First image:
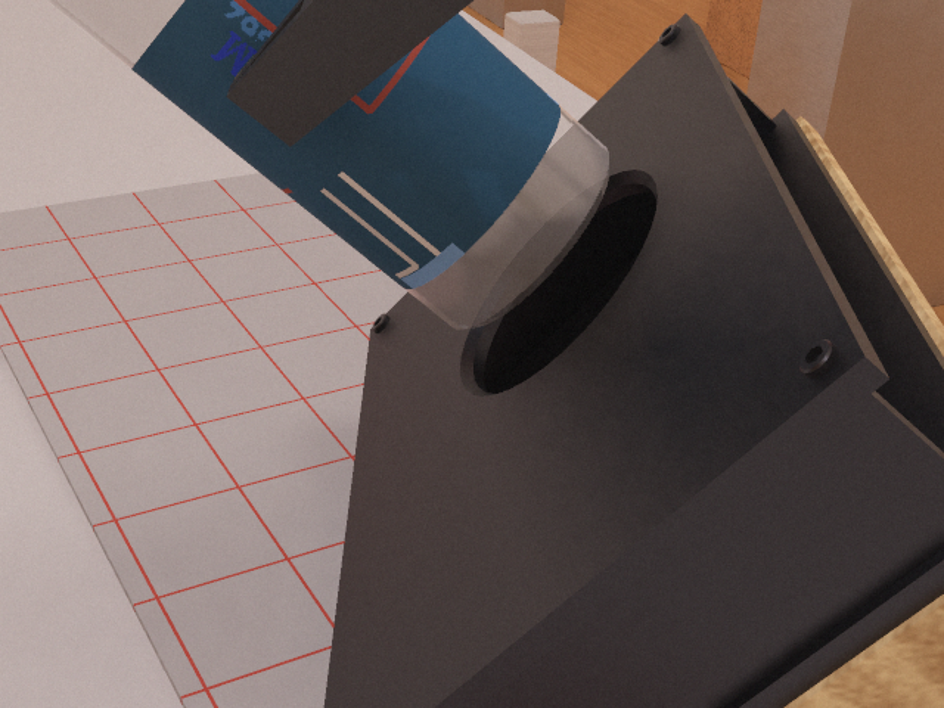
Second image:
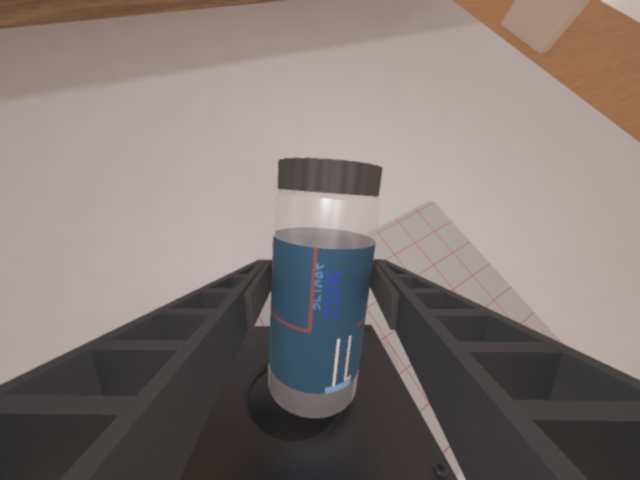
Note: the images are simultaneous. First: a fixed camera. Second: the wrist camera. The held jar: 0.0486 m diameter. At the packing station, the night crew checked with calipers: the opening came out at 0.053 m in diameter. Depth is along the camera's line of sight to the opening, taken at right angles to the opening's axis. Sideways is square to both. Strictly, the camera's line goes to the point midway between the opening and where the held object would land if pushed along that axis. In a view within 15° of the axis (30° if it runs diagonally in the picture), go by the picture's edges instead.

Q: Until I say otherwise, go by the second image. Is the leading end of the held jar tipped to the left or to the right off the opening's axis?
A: Left
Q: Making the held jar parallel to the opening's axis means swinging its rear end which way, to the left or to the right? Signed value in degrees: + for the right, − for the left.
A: -2.0
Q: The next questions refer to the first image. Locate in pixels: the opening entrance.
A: (554,280)
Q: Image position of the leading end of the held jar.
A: (532,241)
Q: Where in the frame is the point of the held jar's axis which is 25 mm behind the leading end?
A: (442,164)
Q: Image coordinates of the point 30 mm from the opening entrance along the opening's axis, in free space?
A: (443,188)
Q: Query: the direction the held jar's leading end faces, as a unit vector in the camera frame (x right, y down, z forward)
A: [0.74, 0.59, 0.31]
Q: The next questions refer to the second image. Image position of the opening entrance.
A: (295,389)
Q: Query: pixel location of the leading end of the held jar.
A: (312,380)
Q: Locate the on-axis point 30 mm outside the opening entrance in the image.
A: (296,342)
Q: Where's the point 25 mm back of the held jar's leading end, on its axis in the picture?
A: (315,341)
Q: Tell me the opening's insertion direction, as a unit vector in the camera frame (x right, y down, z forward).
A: [-0.04, 0.97, 0.24]
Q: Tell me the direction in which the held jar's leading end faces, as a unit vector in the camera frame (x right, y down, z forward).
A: [-0.07, 0.97, 0.23]
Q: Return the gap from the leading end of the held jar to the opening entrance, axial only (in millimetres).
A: 5.9
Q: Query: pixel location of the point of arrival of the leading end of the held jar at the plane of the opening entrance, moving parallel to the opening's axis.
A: (311,389)
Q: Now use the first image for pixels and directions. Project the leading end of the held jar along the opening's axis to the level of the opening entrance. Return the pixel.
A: (553,259)
